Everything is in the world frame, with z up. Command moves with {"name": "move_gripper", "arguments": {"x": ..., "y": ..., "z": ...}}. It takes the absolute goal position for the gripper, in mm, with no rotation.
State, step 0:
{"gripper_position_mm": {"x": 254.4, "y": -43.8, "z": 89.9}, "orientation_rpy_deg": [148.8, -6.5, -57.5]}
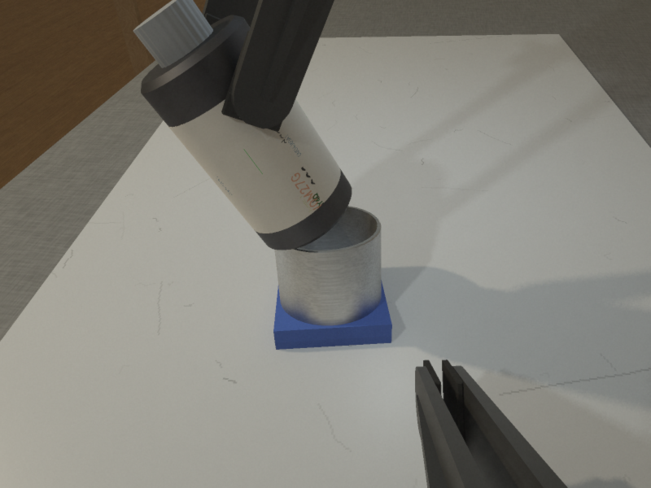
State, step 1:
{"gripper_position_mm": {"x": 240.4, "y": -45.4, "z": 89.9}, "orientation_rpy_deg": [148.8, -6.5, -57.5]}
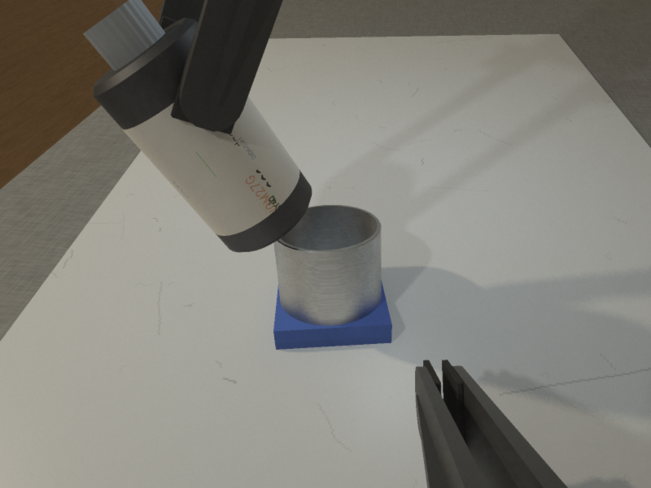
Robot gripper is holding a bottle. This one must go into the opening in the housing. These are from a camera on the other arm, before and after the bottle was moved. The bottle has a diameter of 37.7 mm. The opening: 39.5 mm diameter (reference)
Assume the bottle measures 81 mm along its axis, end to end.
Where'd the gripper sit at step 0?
{"x": 254.4, "y": -43.8, "z": 89.9}
